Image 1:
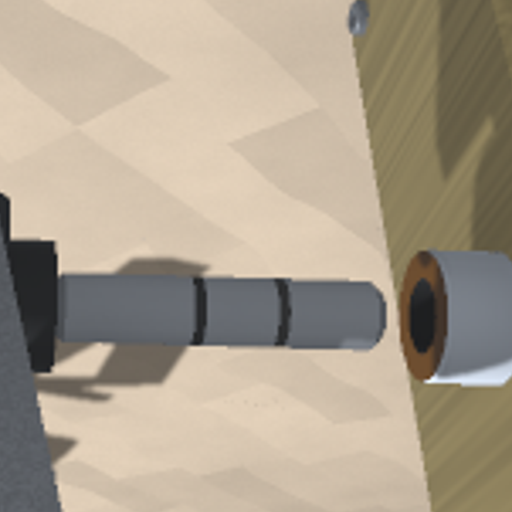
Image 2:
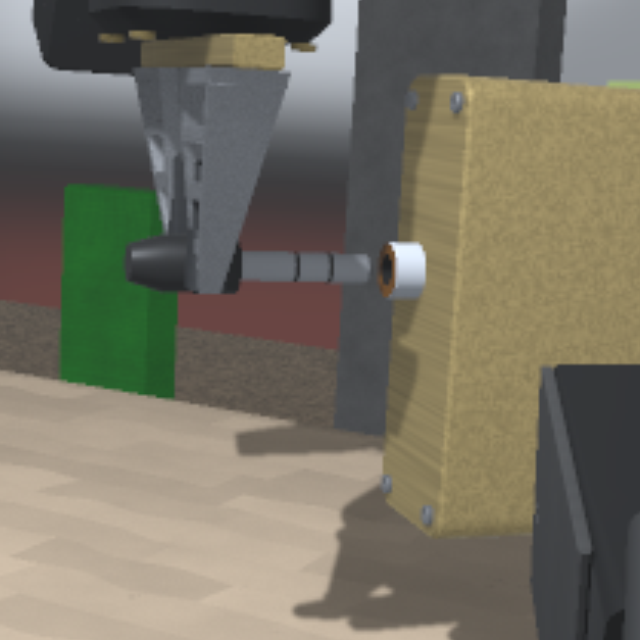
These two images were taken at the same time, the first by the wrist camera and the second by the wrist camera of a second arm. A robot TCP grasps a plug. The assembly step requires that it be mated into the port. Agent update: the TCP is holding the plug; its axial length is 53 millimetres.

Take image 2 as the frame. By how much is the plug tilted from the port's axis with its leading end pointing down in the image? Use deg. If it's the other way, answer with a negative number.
+0.1
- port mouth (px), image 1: (422, 316)
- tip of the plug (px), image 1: (378, 316)
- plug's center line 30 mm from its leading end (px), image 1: (52, 306)
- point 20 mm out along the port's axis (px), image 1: (206, 309)
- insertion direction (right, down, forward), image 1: [1.00, 0.03, 0.04]
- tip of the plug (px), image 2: (369, 268)
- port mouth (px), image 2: (386, 270)
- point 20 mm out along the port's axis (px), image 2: (299, 268)
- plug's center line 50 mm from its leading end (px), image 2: (140, 262)
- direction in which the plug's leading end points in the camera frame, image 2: [0.93, 0.00, 0.36]
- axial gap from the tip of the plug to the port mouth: 4 mm
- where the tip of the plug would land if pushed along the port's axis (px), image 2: (386, 269)
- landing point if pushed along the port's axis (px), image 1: (423, 317)
